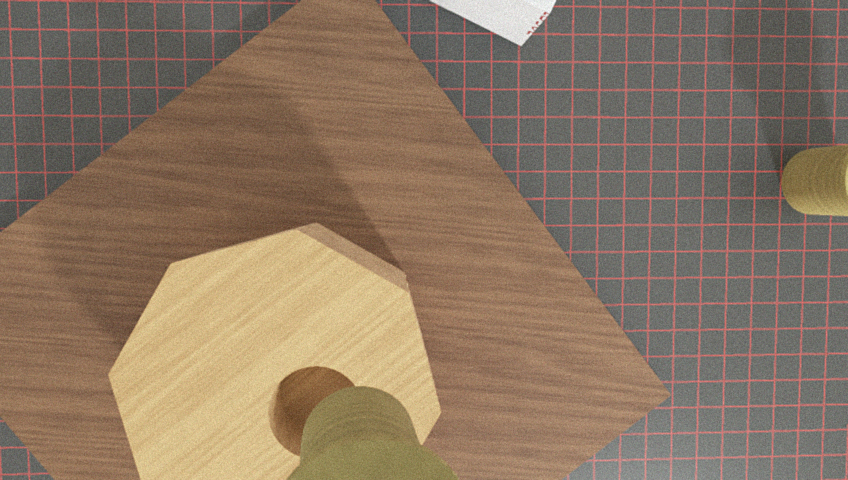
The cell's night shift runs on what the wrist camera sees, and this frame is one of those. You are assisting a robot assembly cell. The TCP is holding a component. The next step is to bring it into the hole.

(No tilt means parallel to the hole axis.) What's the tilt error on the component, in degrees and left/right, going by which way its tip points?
5.6° left
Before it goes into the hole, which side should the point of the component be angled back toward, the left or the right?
It should be angled back toward the right.
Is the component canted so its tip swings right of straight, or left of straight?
Left
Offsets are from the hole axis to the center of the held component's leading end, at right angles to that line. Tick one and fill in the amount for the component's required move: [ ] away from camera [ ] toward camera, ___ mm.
Away from camera, 9.0 mm
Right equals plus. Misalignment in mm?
9.6 mm
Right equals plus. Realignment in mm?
-9.6 mm
